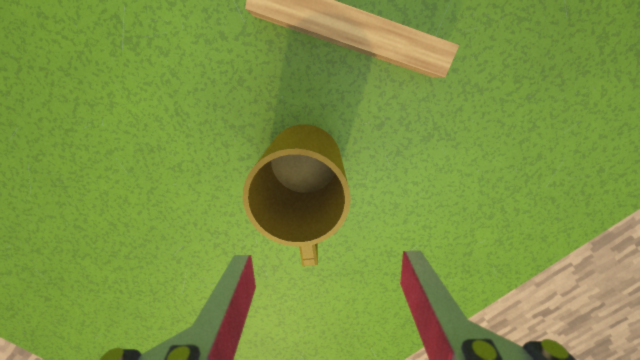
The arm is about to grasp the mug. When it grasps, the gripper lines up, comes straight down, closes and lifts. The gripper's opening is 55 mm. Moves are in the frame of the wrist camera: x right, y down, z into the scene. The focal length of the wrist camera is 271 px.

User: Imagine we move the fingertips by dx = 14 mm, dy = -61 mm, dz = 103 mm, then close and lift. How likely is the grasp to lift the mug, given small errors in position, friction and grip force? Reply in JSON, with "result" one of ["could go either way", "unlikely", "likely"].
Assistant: {"result": "unlikely"}

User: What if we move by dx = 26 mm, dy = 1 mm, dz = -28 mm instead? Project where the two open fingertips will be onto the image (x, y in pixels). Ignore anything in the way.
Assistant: (323, 308) and (529, 304)

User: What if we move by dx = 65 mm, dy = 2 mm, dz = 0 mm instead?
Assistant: (427, 276) and (576, 272)

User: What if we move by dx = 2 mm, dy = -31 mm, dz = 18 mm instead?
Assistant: (267, 186) and (393, 183)

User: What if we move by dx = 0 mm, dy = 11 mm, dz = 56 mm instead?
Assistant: (277, 257) and (372, 254)
